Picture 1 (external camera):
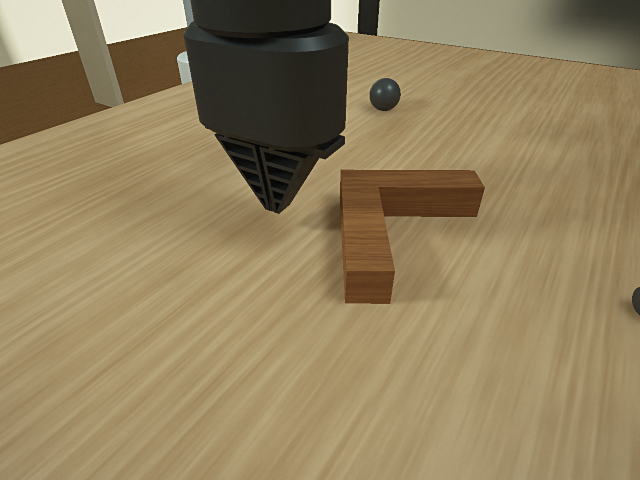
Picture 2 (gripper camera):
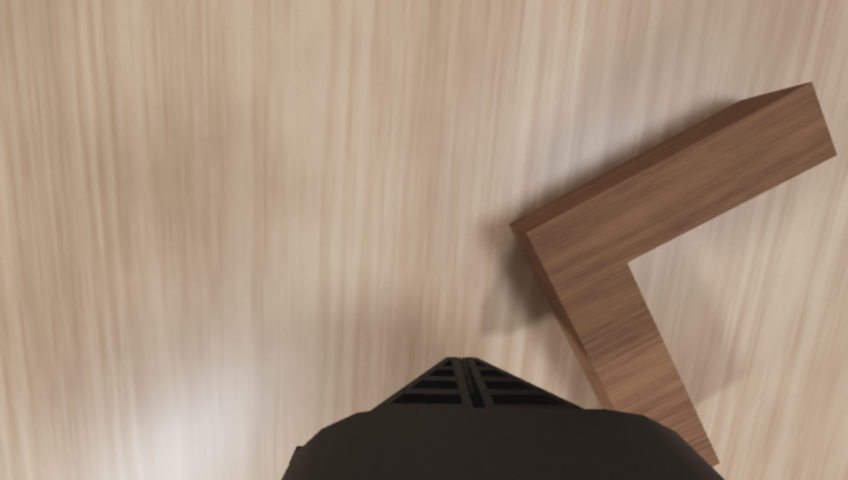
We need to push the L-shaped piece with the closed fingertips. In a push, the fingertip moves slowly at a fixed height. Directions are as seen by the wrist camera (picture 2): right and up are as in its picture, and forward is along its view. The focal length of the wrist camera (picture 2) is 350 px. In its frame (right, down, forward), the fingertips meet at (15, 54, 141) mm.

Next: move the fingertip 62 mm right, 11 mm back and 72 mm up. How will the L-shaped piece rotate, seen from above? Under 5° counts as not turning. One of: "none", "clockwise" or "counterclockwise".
clockwise
